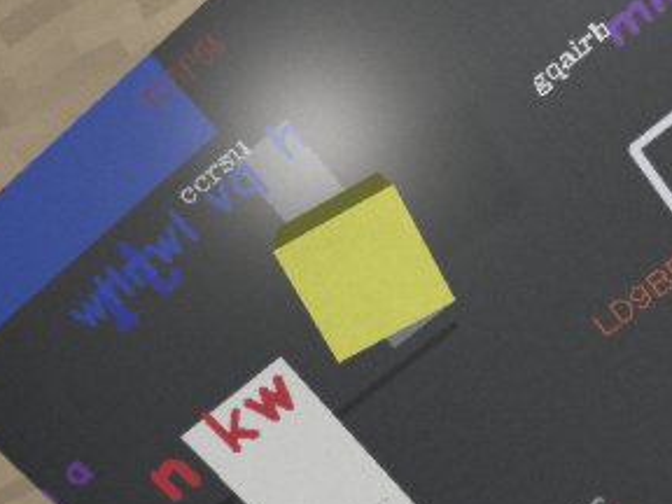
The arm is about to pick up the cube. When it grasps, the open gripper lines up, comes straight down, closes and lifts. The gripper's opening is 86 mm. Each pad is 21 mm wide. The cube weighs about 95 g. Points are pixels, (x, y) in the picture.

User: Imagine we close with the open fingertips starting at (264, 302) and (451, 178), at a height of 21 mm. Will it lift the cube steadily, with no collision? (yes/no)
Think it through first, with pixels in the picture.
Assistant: Way in: clear.
The fingers overlap it by 26 mm from their tips.
Width at the pads: 48 mm
Once gripped, the pads press on it head-on.
Weight: about 95 g
Center of mass: (359, 261), 7 mm horizontally from the middle of where it's gripped
The pads can hold that.
Answer: yes
